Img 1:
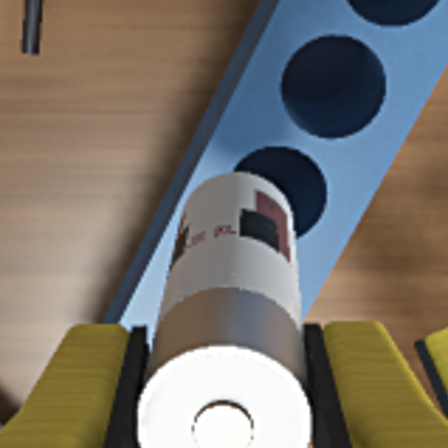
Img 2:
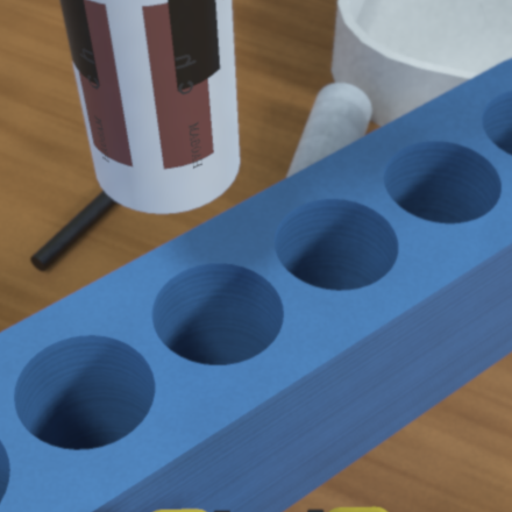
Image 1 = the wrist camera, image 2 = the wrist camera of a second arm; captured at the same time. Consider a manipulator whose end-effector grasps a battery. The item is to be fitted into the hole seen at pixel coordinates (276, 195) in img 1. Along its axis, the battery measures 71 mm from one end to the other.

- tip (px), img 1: x=236, y=225
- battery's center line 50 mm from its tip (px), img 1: x=228, y=348
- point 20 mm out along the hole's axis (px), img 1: x=282, y=226
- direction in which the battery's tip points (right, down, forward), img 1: [0.03, -0.33, 0.94]
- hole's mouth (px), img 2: x=218, y=312
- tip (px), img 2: x=167, y=164
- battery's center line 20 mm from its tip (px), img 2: x=152, y=45
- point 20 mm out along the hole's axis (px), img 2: x=215, y=226
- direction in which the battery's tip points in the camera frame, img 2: [0.01, 0.57, 0.82]
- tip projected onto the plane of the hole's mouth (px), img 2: x=177, y=284
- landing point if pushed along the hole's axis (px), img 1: x=234, y=184
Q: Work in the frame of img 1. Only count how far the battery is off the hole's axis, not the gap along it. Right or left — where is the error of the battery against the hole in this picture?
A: Left
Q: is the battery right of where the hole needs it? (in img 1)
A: no
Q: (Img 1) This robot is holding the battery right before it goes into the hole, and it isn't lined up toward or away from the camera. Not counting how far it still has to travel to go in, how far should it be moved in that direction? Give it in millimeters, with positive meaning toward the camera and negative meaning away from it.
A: -3.5 mm
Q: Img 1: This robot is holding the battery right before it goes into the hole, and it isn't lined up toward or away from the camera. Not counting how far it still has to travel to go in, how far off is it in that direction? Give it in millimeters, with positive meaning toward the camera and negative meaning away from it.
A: +3.5 mm
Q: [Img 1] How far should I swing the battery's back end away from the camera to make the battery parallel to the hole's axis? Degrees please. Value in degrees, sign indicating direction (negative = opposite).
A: -1
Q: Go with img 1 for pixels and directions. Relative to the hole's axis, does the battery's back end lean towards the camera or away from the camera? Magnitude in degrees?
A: away, 1°
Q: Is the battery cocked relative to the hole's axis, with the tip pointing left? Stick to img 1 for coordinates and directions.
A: no
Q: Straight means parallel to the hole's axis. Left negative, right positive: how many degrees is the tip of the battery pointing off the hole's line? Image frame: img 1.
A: 2°
